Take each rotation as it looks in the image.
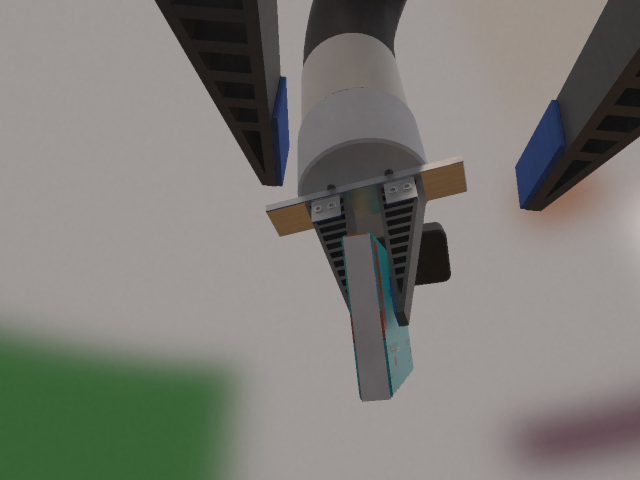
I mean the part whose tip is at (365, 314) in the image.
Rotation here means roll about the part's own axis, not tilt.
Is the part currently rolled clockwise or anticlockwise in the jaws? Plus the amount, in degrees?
5° clockwise
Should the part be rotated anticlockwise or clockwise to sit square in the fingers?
Anticlockwise
